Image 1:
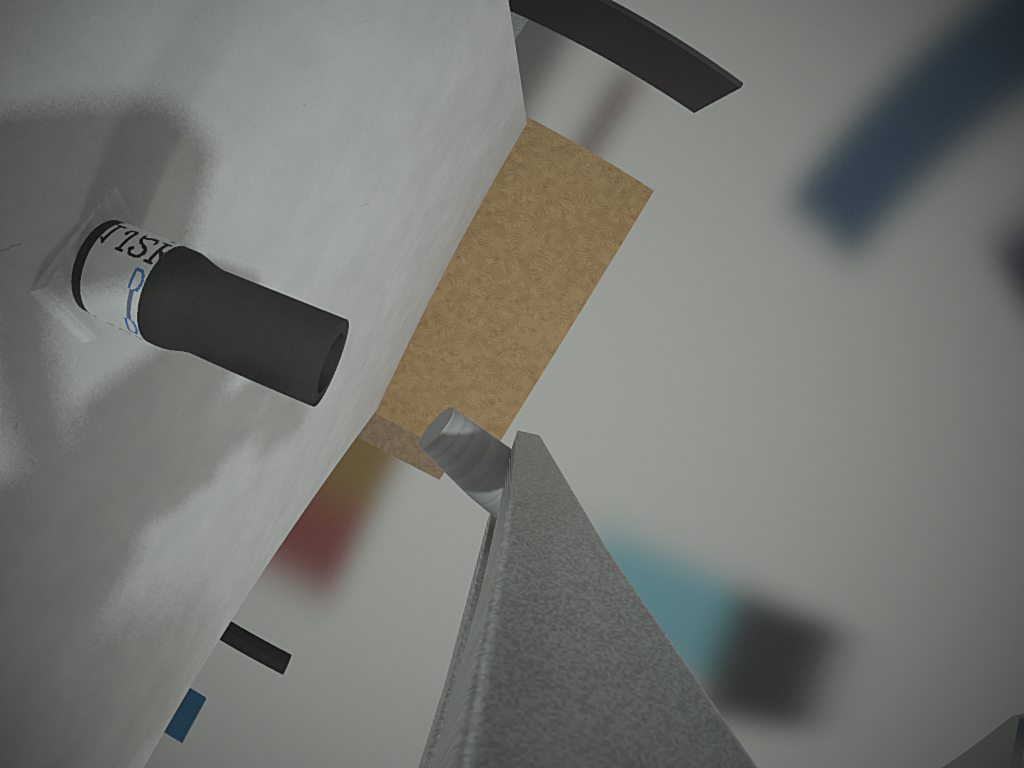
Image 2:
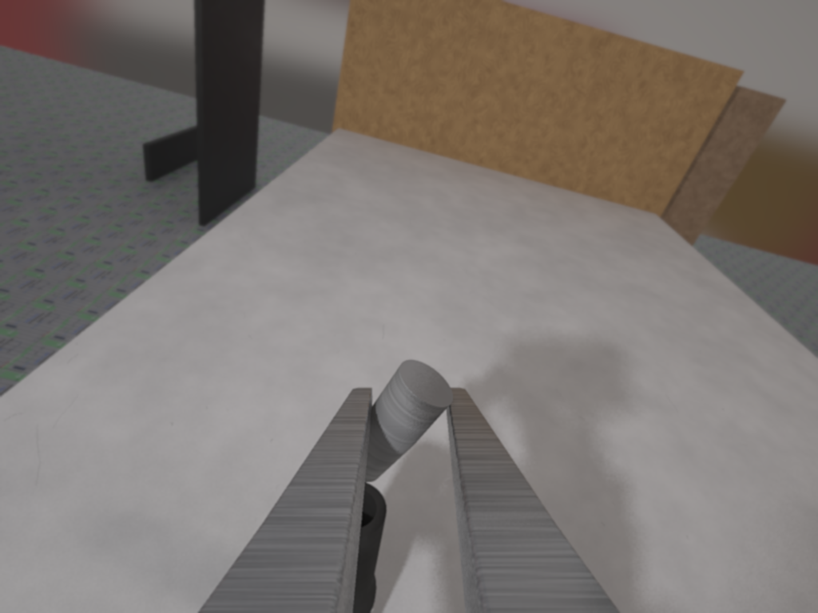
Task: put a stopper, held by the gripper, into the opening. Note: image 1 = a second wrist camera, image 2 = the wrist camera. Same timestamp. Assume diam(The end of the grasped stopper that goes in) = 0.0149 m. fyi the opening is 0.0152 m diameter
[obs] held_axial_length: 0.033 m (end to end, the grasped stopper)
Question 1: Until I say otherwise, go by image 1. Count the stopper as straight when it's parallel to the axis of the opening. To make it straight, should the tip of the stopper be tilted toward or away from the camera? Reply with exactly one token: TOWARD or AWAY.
AWAY

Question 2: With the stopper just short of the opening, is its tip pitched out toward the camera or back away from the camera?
Out toward the camera

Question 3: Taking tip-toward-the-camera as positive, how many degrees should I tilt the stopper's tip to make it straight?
-12 degrees

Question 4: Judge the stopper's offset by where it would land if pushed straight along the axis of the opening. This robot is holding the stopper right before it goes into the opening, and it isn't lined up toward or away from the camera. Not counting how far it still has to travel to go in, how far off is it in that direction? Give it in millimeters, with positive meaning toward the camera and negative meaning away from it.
+6.0 mm

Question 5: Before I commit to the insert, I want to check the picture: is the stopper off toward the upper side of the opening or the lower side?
It's off toward the lower side in the picture.

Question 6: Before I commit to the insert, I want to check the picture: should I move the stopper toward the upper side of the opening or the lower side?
Move it toward the upper side in the picture.

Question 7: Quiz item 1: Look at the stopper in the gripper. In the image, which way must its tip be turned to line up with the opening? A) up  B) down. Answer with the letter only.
B
